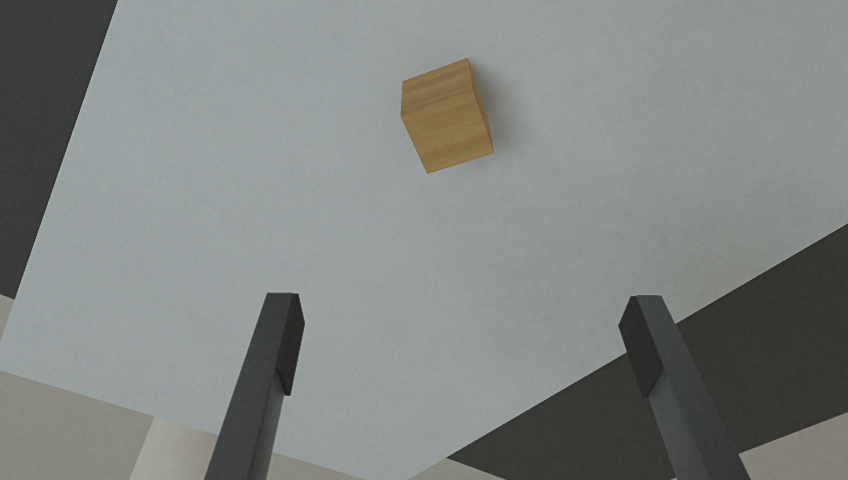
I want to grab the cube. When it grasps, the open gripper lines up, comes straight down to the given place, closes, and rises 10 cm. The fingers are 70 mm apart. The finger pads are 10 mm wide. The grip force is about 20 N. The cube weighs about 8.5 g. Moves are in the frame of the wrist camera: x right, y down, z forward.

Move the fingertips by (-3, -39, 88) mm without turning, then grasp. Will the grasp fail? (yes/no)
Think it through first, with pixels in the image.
Open fingertips: (346, 176) and (529, 178)
Their height above the table: 10 mm
Way in: clear.
Between the pads: nothing. They close 6 mm to the side of it.
Answer: yes
